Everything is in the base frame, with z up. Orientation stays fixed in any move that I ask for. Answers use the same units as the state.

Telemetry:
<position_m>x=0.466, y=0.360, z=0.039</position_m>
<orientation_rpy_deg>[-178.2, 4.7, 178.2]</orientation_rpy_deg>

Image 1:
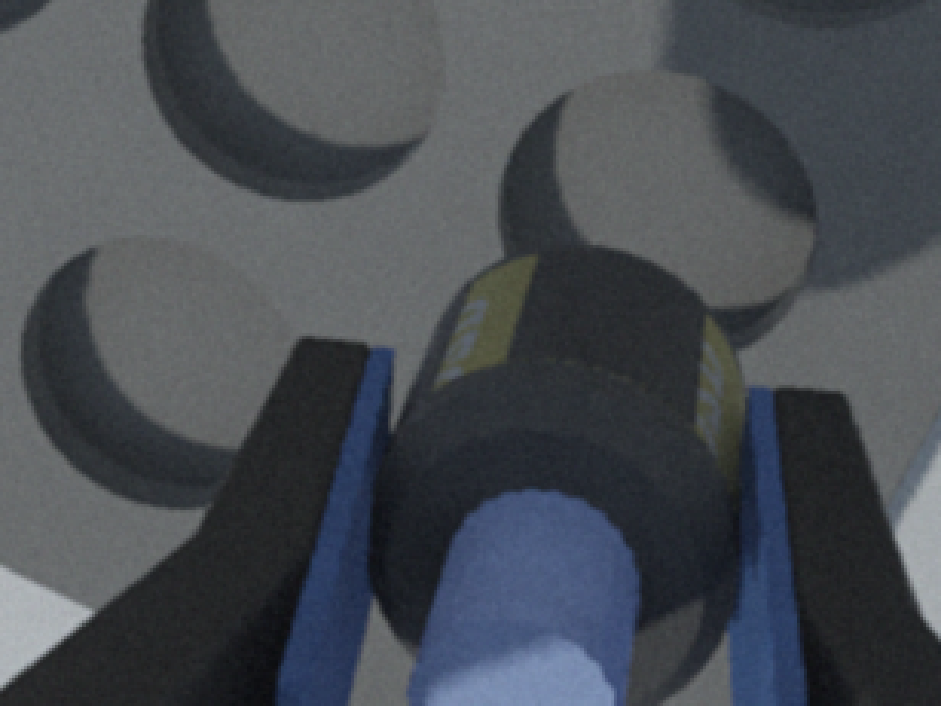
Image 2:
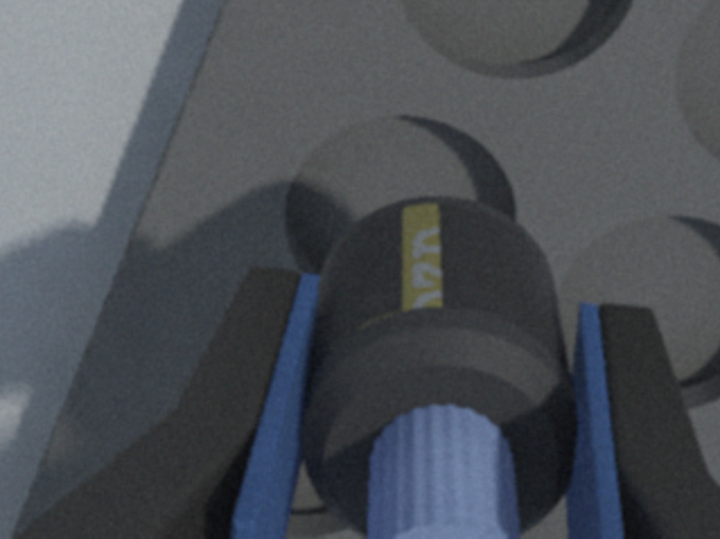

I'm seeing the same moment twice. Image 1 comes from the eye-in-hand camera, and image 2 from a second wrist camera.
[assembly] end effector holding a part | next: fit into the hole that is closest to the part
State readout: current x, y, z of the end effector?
x=0.466, y=0.360, z=0.039
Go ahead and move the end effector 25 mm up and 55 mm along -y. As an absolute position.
x=0.466, y=0.305, z=0.064
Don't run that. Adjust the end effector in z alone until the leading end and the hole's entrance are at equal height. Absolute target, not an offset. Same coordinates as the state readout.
x=0.466, y=0.360, z=0.021
